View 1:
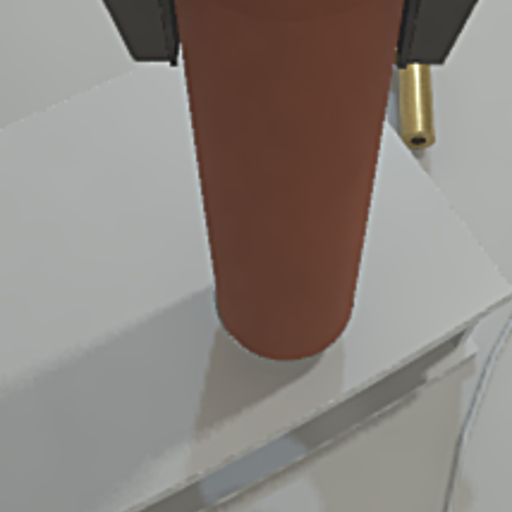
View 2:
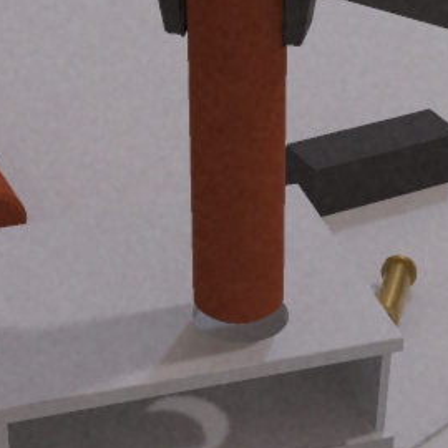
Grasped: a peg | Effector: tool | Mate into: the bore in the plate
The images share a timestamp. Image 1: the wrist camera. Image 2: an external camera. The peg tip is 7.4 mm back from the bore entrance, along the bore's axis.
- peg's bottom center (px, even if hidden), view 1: (285, 301)
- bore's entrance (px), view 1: (284, 295)
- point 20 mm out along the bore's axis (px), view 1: (288, 257)
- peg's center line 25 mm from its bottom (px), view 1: (286, 249)
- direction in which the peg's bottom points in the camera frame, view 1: [-0.02, 0.59, 0.81]
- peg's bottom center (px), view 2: (238, 301)
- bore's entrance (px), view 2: (240, 314)
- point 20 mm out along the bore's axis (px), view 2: (242, 259)
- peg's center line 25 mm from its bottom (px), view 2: (238, 231)
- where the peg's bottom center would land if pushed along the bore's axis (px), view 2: (237, 321)
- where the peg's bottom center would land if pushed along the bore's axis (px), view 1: (284, 314)

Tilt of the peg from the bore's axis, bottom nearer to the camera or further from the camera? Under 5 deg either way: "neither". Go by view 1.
neither

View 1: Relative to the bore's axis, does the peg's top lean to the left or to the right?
left

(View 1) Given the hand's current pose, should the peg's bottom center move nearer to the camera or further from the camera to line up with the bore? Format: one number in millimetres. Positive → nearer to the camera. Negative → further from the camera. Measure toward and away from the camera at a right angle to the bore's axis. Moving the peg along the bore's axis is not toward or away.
-4.2

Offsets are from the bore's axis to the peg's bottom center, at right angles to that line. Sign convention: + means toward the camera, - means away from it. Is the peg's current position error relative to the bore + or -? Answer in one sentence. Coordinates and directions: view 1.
The error is +.

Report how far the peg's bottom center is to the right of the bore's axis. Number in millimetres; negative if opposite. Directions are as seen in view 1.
0.4
